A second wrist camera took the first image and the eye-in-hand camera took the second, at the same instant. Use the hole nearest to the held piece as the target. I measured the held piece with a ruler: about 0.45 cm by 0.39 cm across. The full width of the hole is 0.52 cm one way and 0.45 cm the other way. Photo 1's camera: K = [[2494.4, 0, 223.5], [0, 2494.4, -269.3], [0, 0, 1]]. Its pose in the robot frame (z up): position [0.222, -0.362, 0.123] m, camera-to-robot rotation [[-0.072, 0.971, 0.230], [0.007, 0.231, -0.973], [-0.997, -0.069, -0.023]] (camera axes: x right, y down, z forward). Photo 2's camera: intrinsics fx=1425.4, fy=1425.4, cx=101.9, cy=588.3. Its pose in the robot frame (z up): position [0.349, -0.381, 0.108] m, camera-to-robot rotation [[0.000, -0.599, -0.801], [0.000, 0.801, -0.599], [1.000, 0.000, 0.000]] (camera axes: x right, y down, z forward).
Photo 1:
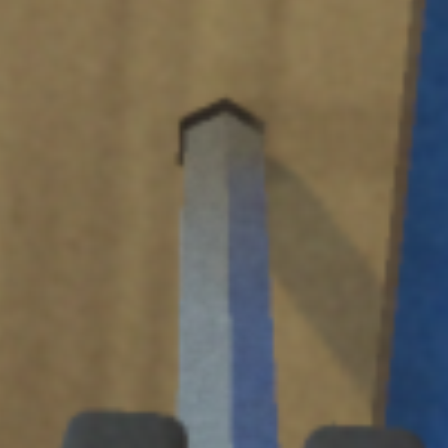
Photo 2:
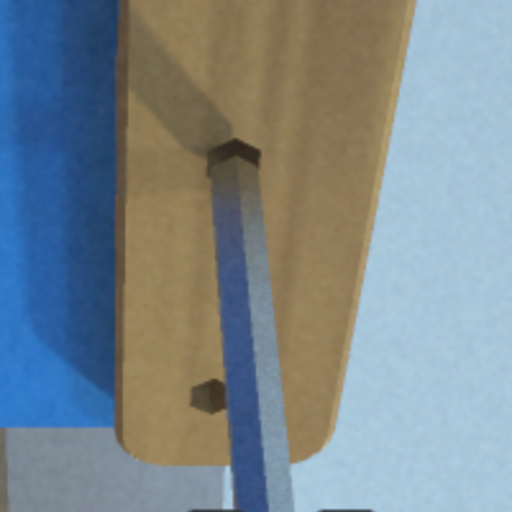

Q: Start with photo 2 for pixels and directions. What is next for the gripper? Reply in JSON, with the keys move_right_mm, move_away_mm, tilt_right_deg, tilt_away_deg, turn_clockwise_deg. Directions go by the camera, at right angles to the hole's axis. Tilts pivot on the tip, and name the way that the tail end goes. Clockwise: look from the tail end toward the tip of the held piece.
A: {"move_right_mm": 0.0, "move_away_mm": -0.2, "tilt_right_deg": 0, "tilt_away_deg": 0, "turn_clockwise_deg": 0}
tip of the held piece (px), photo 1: (222, 151)
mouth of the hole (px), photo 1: (222, 143)
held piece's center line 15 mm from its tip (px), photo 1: (224, 281)
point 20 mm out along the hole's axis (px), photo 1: (224, 321)
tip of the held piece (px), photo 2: (234, 176)
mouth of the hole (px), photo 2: (233, 163)
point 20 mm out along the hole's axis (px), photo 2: (247, 325)
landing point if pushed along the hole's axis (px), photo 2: (233, 165)
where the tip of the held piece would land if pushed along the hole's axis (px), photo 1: (222, 140)
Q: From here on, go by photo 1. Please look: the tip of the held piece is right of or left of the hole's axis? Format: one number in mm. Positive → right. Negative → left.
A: 0
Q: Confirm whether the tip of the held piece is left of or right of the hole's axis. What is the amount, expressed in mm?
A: 0 mm
